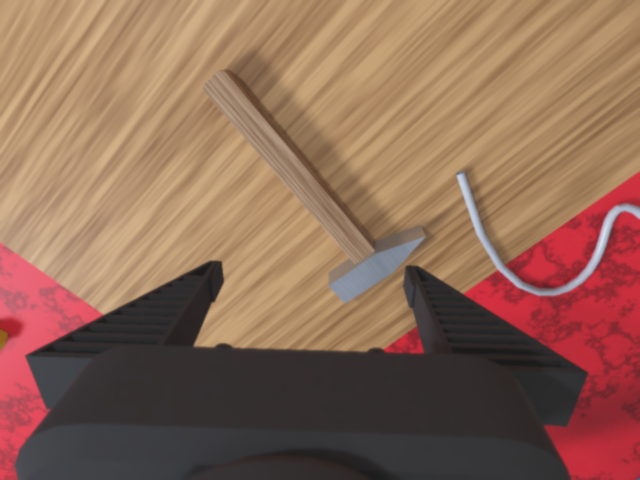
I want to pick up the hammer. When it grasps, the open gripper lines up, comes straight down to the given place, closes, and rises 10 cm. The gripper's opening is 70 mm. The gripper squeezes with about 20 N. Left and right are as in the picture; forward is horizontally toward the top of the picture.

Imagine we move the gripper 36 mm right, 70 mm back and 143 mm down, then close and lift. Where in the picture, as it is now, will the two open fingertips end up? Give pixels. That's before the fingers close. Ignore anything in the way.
(324, 257) and (413, 259)

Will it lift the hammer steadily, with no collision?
Yes

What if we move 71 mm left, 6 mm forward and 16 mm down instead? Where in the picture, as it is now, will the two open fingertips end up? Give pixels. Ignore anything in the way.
(65, 236) and (229, 240)

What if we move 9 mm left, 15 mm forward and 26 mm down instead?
(213, 210) and (375, 214)

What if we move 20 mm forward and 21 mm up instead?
(201, 251) and (421, 256)

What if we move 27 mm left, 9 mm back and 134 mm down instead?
(234, 186) and (334, 188)

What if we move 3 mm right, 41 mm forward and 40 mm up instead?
(177, 211) and (456, 217)

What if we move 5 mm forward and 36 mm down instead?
(241, 223) and (392, 227)

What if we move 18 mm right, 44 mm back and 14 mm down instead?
(277, 338) and (428, 342)

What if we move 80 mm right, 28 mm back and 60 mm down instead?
(399, 262) and (528, 265)
